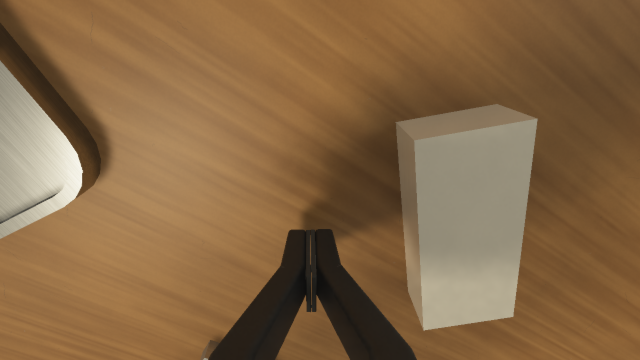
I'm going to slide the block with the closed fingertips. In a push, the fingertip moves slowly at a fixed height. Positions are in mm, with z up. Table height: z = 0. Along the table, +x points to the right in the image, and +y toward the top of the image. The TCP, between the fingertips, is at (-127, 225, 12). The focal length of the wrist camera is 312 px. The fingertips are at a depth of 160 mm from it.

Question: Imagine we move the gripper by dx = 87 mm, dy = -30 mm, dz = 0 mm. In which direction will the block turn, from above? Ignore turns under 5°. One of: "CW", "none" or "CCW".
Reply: CCW

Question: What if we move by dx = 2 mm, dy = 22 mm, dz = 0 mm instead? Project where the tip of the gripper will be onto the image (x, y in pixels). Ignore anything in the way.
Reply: (313, 208)

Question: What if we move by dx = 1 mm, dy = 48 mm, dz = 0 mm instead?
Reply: (311, 157)
